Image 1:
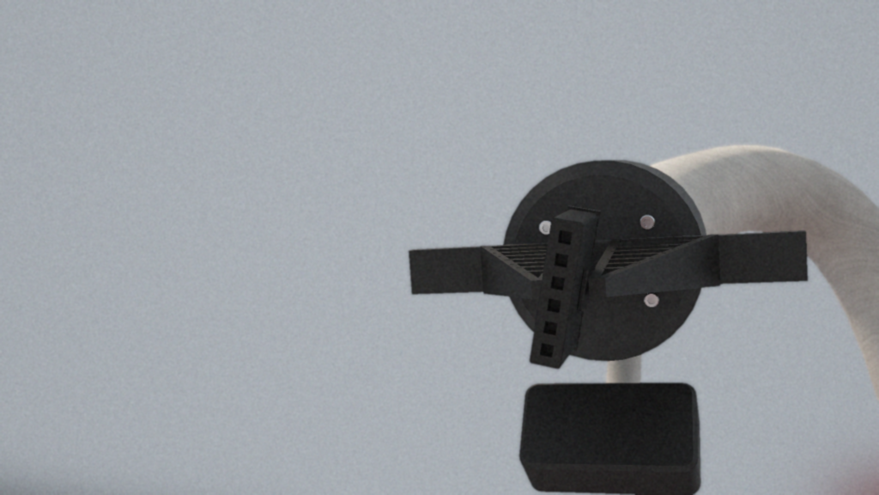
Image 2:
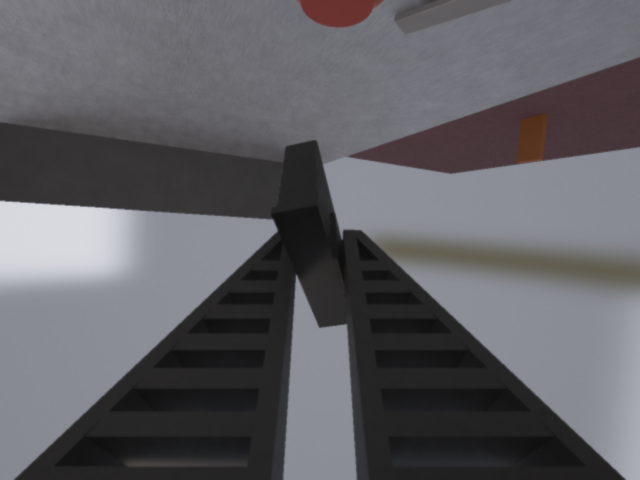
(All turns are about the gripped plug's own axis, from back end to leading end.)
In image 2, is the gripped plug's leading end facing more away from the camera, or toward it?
away
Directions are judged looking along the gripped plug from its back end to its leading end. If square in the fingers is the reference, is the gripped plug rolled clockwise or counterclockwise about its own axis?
counterclockwise
